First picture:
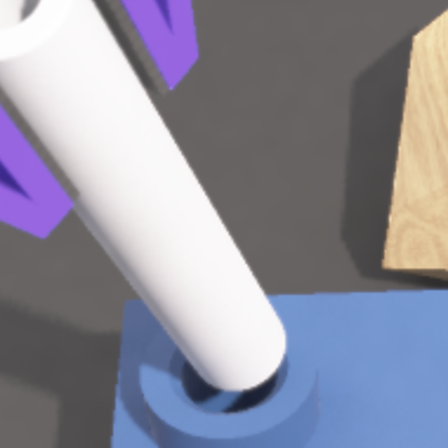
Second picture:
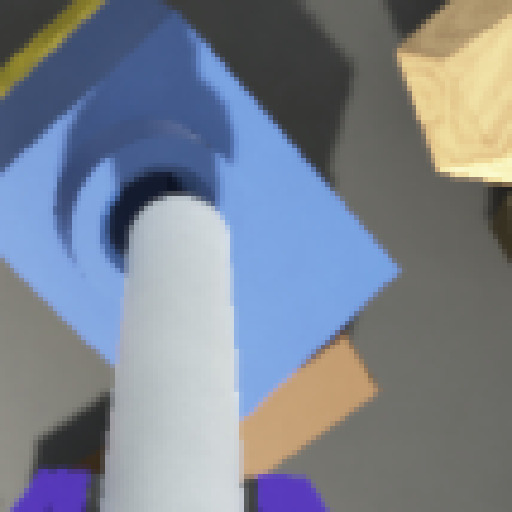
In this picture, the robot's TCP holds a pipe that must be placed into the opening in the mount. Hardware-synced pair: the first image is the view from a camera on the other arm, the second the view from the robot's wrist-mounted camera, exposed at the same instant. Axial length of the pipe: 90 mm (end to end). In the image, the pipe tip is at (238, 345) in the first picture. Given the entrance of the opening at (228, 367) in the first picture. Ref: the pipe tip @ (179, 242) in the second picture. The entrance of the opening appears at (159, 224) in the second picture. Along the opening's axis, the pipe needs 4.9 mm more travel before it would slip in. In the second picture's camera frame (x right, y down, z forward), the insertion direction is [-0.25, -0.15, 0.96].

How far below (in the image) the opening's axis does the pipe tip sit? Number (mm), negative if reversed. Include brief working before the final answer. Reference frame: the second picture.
Tip at (179, 242), opening at (159, 224)
Gap along the axis ≈ 4.9 mm
Pushed straight in, it lands at (168, 231)
Its miss has a component of 8.4 px toward the bottom of the picture
Scale that way ≈ 6.5 px/mm
Offset = 8.4 / 6.5 = 1.3 mm
Final answer: 1.3
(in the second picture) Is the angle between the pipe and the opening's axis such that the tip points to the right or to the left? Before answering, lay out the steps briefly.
Tip at (179, 242)
50 mm back along its center line: (174, 416)
If it were straight, that would be at (316, 384)
The difference has a component of 133.9 px to the left
At about 8.48 px/mm, that's 133.9 / 8.48 = 15.8 mm
Its back end leans asin(15.8 / 50) = 18° that way, so its tip points to the right
Final answer: right
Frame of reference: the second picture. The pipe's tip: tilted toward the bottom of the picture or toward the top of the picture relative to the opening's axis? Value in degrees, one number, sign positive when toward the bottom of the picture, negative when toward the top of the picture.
-3
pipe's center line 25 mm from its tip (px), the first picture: (190, 275)
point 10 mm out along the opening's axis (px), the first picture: (222, 325)
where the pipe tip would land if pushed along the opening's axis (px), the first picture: (241, 366)
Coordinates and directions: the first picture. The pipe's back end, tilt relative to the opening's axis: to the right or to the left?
left
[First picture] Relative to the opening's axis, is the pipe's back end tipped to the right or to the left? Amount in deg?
11 degrees left
